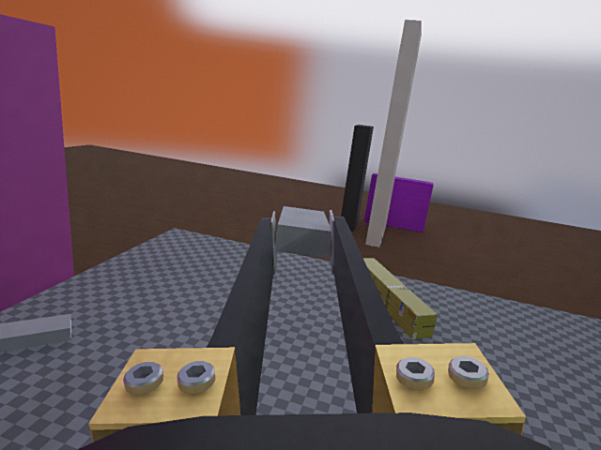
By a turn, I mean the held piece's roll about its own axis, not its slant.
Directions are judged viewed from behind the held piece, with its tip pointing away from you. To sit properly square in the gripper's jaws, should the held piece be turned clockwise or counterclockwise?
counterclockwise
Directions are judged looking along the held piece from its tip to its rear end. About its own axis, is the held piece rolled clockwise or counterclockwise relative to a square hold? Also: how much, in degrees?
8.8 degrees counterclockwise
